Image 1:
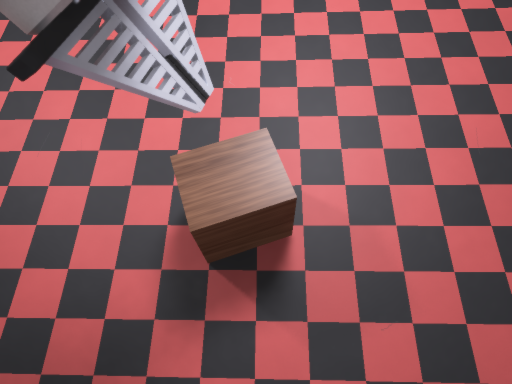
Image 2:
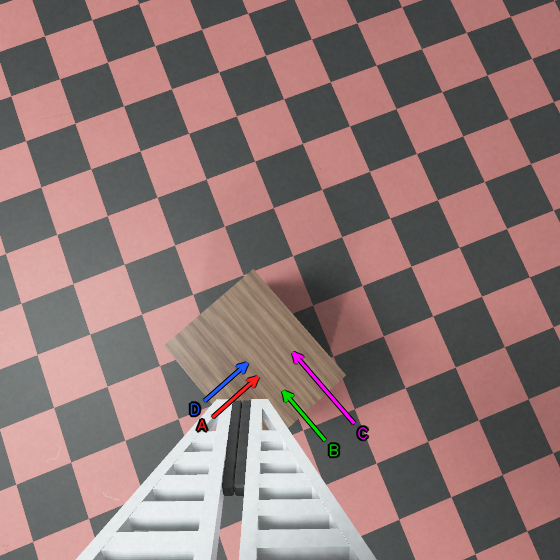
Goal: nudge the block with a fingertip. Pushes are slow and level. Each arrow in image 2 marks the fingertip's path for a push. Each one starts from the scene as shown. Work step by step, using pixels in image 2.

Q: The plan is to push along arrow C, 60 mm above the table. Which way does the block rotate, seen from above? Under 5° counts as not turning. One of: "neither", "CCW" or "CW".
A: Center of mass: [258, 354]
Path: [353, 422] to [294, 353]
Looking along the push, its line passes 16 mm right of the center of mass.
Pushing on the right turns it counterclockwise.
Answer: CCW

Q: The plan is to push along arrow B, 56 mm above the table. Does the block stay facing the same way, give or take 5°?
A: Center of mass: [258, 354]
Path: [324, 439] to [283, 392]
The line of the push goes through the center of mass.
That leaves almost no lever to turn it.
Answer: Yes.
